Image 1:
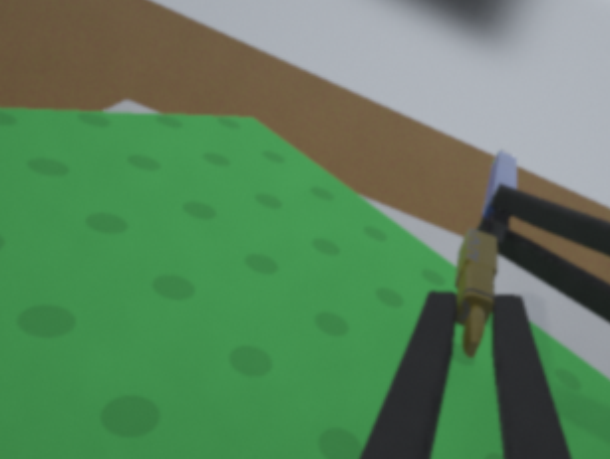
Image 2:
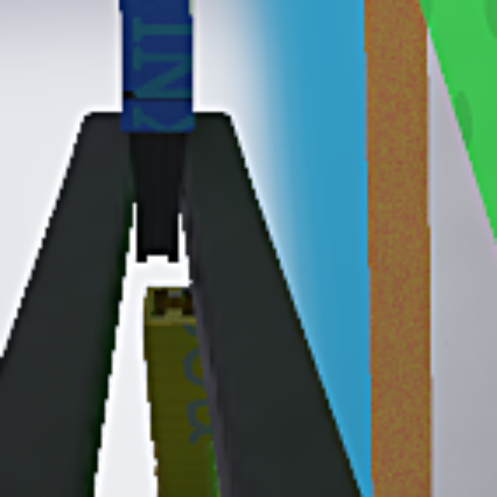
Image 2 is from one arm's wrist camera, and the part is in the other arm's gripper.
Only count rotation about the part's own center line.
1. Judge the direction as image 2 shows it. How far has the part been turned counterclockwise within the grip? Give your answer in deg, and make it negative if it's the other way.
19

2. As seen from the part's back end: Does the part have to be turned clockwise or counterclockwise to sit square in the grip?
counterclockwise

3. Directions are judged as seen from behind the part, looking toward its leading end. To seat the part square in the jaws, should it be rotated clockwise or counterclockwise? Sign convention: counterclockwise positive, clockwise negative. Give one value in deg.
19
